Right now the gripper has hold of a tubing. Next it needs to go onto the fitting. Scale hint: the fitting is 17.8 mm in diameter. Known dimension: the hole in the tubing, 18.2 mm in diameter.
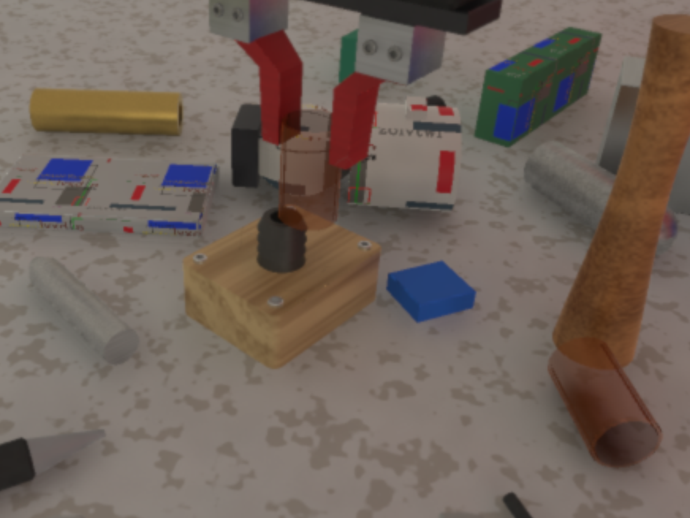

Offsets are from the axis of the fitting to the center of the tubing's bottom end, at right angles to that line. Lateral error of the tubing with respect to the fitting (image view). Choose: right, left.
Right

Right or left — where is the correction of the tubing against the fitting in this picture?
Left

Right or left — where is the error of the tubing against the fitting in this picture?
Right
